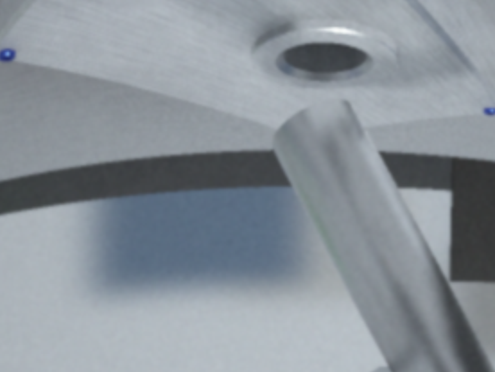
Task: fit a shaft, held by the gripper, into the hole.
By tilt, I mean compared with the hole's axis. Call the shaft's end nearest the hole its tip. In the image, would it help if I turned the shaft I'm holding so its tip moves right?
Yes
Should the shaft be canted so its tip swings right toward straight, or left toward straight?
Right
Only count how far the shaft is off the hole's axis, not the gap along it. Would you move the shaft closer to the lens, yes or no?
No
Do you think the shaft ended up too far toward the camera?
Yes
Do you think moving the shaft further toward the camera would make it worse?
Yes
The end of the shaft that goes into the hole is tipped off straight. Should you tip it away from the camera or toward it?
toward
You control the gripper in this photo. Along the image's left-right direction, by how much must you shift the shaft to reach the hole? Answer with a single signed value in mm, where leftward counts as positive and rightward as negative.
-1.8 mm
